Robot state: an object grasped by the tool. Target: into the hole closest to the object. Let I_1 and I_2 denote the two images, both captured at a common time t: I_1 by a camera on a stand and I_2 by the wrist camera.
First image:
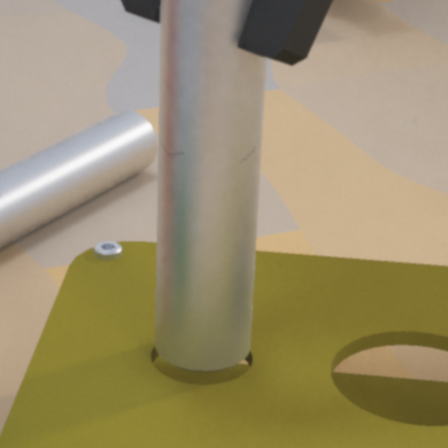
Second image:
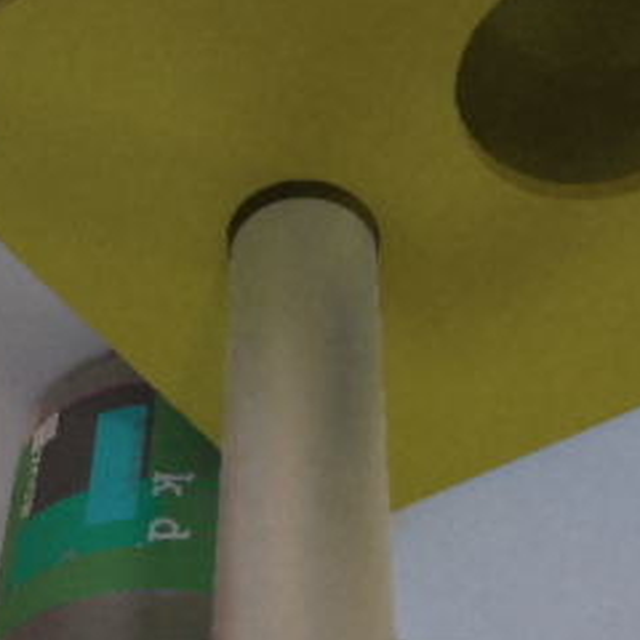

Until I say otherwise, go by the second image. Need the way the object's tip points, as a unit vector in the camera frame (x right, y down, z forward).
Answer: [0.00, -0.74, 0.67]
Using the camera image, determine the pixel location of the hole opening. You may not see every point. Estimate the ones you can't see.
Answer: (303, 241)
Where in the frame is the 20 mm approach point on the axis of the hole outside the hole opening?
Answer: (302, 388)
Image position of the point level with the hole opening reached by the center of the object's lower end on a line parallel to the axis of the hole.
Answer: (304, 241)
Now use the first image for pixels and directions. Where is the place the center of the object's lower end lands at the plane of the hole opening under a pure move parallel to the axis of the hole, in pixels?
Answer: (202, 357)
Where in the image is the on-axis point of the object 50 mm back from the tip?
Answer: (214, 12)
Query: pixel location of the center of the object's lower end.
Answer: (202, 348)
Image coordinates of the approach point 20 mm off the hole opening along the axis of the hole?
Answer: (206, 233)
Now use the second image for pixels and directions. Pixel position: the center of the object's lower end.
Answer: (303, 251)
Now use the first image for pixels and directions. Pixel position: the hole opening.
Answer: (201, 357)
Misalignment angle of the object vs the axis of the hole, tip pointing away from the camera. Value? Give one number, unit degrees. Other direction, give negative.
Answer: 0
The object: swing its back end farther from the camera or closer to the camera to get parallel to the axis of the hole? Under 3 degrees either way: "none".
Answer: none
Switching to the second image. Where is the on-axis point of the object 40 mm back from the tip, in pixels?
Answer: (303, 587)
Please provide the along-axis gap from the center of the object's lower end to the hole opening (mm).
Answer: 1 mm
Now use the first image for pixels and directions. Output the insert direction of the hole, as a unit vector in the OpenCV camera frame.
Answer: [-0.02, 0.85, 0.53]
